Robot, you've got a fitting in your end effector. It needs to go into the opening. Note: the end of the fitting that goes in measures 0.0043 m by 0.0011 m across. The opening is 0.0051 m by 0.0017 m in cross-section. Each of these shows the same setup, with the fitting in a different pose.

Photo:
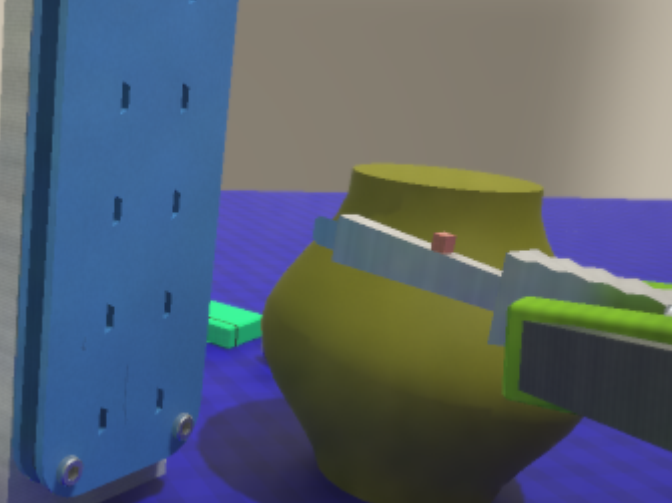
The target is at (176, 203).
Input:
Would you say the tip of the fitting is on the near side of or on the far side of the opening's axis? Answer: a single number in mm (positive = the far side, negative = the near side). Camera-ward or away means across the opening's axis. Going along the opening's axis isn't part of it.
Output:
0
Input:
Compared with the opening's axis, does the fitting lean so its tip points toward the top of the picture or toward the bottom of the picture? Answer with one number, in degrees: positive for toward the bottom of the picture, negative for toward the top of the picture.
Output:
-5
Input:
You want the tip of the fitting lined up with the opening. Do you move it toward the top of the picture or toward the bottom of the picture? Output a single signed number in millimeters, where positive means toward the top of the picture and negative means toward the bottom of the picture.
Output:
-1
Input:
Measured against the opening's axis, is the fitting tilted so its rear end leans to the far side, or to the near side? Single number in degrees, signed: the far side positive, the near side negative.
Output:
-12
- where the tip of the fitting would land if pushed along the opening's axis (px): (178, 197)
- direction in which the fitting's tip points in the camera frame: [-0.53, -0.24, 0.81]

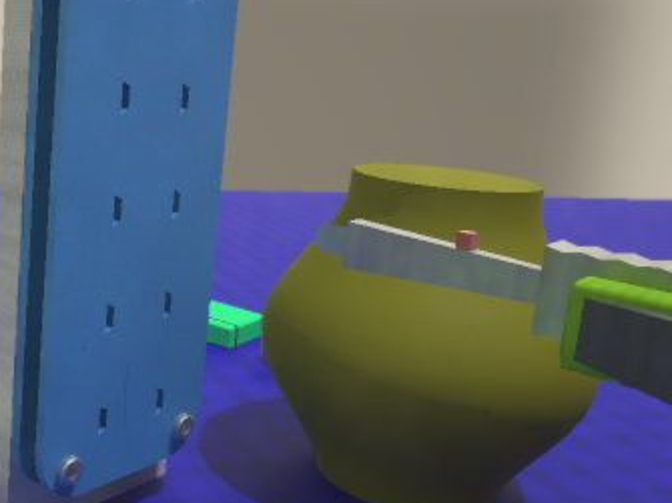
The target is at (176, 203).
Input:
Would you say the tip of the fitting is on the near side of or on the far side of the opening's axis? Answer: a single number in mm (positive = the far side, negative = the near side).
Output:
0
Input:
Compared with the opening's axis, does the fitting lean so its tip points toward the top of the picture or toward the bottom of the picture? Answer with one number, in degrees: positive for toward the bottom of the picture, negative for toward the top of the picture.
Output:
0
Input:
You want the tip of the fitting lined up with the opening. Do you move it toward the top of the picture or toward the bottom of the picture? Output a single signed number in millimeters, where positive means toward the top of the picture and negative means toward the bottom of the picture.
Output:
0
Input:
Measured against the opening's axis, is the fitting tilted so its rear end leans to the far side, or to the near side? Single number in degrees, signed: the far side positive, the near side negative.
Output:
0
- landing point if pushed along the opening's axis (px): (176, 203)
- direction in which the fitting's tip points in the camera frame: [-0.71, -0.18, 0.68]

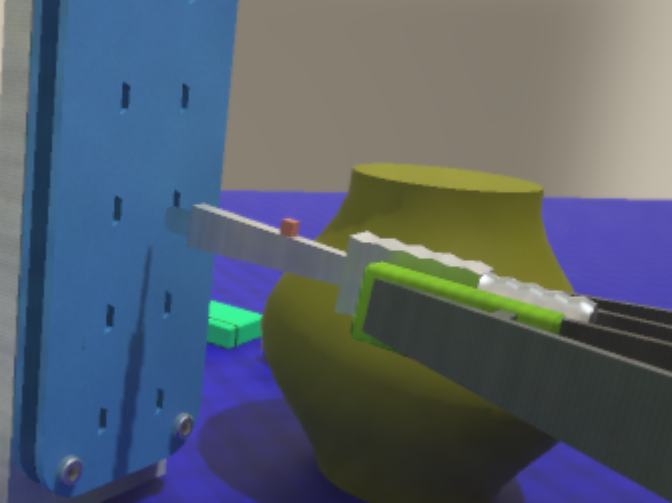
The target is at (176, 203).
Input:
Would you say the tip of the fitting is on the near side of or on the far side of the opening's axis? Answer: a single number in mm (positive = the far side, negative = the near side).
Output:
-5
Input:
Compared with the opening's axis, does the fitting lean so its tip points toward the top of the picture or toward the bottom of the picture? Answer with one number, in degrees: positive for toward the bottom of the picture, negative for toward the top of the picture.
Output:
-3
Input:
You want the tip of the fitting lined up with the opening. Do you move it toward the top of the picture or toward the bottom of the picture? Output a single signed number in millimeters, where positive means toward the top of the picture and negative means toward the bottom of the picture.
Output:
2
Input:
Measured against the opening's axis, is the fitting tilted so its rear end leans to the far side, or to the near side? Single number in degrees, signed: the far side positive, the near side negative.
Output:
7
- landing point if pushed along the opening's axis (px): (156, 213)
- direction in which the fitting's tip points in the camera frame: [-0.77, -0.24, 0.59]

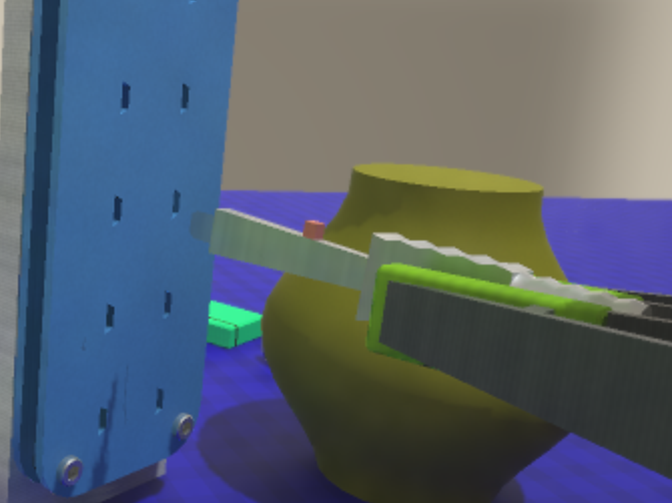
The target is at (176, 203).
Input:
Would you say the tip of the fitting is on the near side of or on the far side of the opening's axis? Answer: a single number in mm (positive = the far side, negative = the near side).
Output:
-8
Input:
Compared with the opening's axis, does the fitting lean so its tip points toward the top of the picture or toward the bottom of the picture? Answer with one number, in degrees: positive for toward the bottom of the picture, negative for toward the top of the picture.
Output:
-2
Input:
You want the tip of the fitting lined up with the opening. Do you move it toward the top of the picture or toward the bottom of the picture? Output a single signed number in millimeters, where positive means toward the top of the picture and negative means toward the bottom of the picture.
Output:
2
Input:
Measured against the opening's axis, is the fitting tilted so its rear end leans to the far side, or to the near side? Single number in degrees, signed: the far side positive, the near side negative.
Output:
-3
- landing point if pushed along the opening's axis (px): (143, 211)
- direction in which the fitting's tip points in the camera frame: [-0.66, -0.21, 0.72]

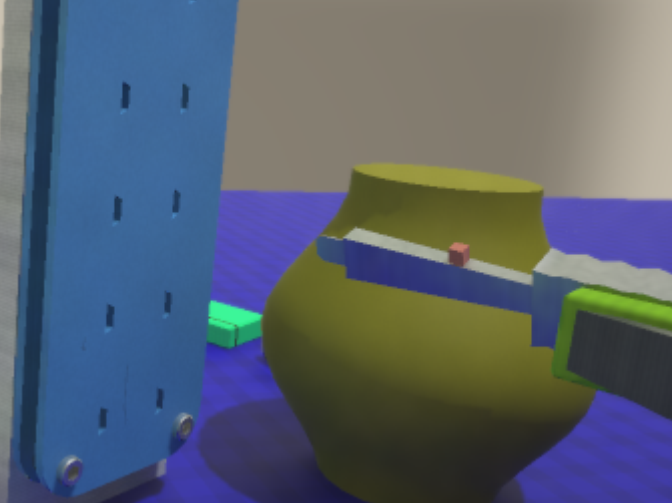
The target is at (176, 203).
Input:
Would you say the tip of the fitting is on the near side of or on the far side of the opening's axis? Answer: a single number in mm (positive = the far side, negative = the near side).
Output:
3
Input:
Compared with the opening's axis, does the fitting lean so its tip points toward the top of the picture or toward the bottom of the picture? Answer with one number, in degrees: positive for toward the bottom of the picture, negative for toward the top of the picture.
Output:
0
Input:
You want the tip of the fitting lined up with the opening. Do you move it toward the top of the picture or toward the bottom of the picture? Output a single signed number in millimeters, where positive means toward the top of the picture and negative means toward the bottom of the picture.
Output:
1
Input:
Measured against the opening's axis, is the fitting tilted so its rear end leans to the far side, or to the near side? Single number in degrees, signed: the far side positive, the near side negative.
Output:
0
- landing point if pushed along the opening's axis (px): (184, 213)
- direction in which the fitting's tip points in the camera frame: [-0.71, -0.18, 0.68]

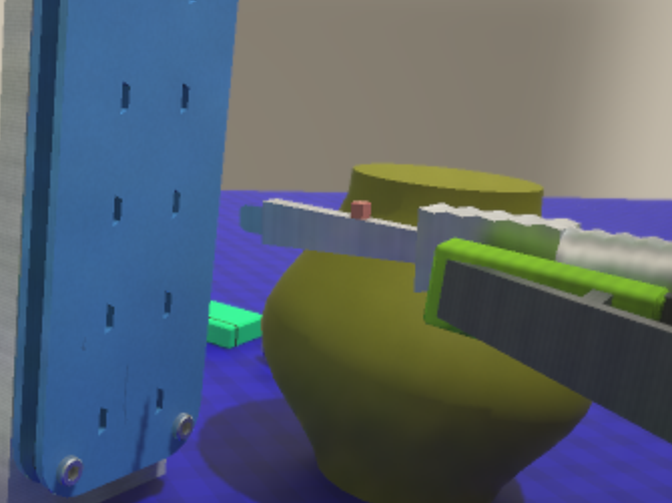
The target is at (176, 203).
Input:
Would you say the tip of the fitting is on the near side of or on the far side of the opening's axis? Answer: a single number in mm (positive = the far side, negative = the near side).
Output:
1
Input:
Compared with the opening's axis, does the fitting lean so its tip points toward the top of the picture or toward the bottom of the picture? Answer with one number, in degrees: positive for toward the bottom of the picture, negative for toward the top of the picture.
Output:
3
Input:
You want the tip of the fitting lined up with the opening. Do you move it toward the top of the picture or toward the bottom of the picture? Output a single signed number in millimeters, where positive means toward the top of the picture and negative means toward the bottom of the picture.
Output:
0
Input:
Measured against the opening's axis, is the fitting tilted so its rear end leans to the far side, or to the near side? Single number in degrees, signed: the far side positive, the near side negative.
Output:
-5
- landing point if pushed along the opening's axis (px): (180, 203)
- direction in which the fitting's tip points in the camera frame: [-0.65, -0.13, 0.75]

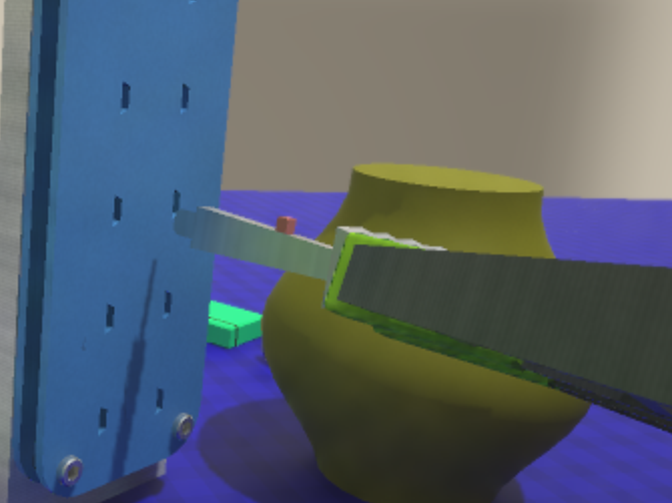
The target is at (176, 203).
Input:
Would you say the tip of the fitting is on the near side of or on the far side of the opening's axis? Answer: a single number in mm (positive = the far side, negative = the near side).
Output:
-3
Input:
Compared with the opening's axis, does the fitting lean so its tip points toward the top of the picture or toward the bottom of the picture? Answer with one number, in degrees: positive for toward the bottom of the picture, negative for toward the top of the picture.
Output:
-2
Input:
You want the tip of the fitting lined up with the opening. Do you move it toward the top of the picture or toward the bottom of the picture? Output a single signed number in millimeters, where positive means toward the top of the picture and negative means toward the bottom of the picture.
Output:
3
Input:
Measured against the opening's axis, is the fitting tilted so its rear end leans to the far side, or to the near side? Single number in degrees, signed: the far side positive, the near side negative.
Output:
-4
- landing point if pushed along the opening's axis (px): (162, 216)
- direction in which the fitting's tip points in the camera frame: [-0.65, -0.20, 0.74]

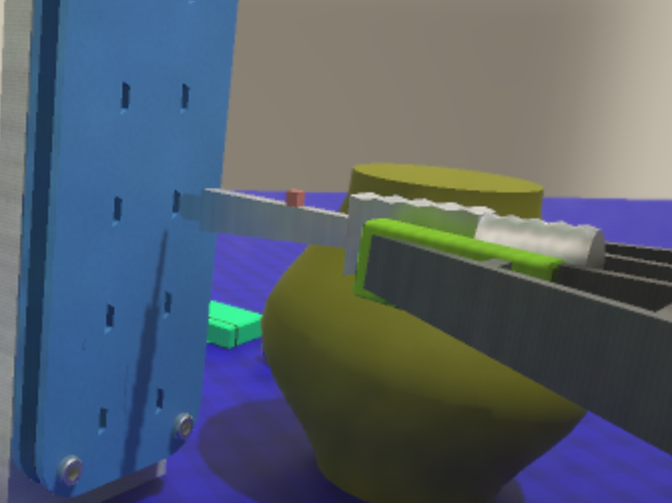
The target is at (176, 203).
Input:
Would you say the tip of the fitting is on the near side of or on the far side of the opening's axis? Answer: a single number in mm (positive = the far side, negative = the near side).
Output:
-1
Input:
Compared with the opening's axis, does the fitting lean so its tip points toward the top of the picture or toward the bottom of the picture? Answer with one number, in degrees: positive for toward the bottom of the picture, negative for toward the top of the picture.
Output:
3
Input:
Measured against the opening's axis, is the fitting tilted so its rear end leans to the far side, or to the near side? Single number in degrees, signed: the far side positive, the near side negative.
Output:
-1
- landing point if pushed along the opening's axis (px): (171, 202)
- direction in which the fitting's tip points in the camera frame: [-0.71, -0.13, 0.69]
